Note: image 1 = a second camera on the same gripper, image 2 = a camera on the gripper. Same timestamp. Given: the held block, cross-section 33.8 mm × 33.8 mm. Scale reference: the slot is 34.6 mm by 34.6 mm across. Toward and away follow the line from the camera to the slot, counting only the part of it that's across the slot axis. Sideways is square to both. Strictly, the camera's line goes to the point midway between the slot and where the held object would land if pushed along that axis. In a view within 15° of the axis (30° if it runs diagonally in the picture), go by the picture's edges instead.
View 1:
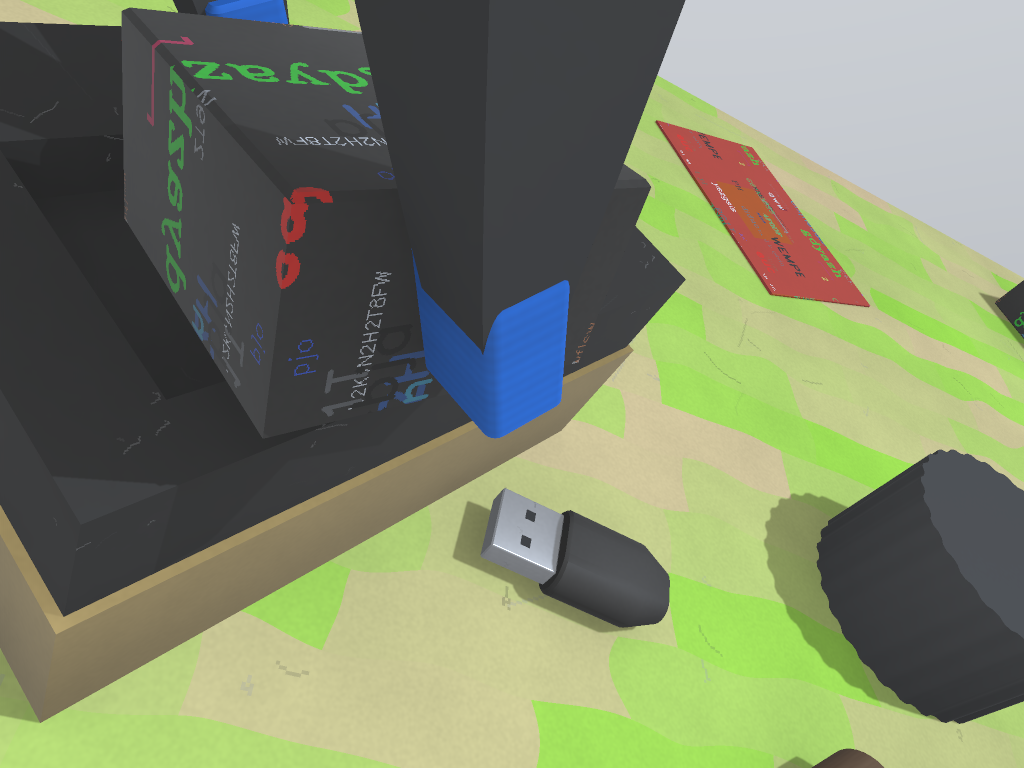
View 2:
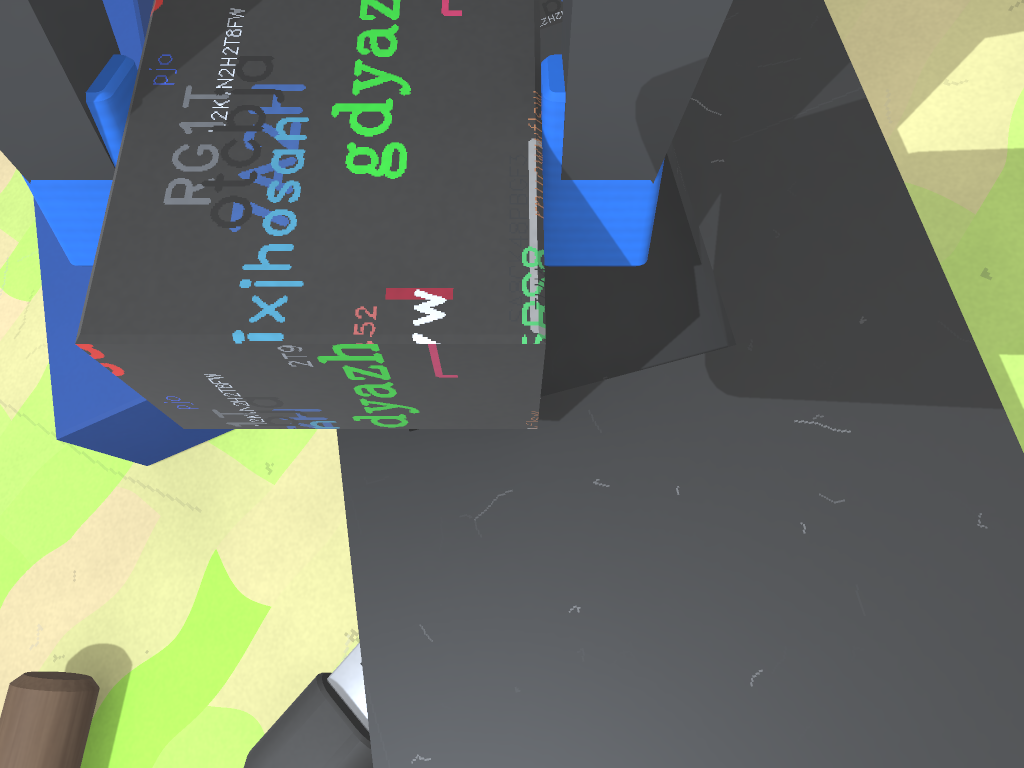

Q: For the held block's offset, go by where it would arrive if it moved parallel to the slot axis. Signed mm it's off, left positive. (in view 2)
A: 16 mm
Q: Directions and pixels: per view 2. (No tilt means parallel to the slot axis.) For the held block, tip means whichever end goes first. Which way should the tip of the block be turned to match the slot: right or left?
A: Right
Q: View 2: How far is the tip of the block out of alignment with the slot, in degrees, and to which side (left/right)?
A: 14.2 degrees, left
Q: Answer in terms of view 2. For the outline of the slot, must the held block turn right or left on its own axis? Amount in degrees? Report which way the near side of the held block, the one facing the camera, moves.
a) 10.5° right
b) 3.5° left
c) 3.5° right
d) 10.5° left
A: a
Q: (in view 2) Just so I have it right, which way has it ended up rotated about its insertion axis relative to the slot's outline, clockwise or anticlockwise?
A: Clockwise
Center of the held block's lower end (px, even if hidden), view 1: (354, 295)
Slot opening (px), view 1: (237, 235)
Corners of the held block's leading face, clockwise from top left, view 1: (131, 225), (408, 209), (570, 364), (265, 437)
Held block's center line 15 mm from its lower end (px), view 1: (380, 158)
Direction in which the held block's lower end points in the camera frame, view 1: [-0.28, 0.77, 0.57]
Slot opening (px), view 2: (533, 245)
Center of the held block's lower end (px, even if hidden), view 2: (373, 276)
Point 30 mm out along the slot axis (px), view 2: (441, 56)
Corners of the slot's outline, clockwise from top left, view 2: (370, 164), (649, 71), (736, 344), (409, 431)
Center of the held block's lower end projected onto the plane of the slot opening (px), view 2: (398, 302)
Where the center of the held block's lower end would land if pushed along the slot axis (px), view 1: (334, 338)
